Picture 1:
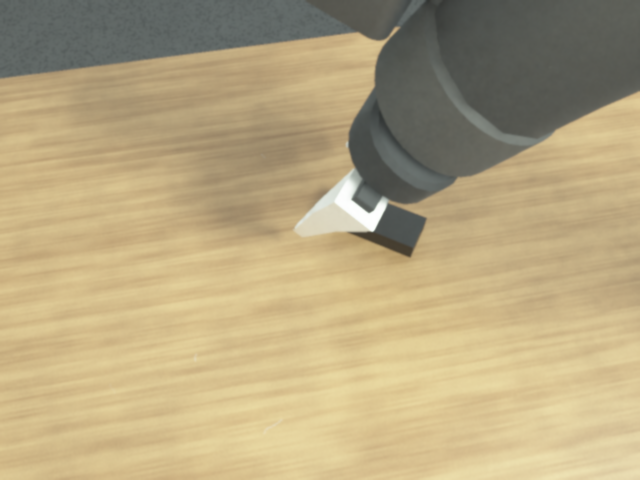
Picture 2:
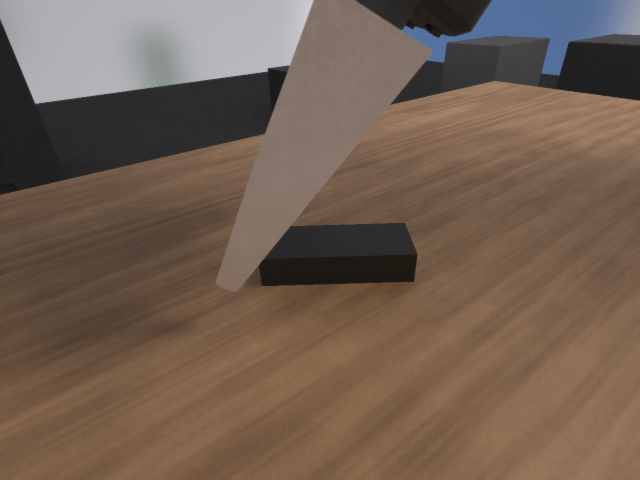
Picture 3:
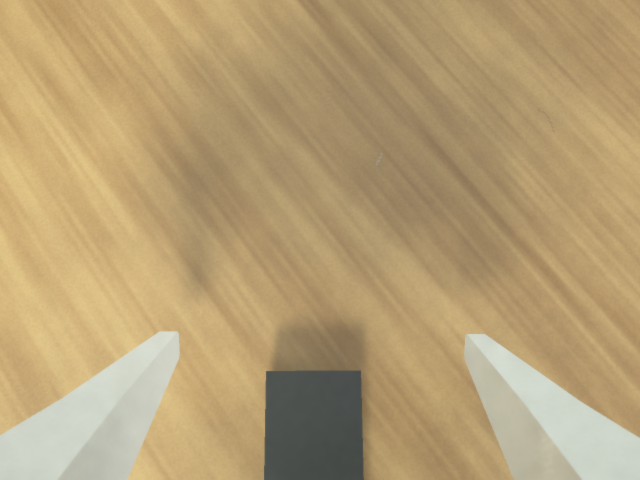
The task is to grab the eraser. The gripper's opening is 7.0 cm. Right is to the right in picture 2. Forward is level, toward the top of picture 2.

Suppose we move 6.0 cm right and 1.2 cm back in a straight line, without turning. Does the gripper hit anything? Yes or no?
No
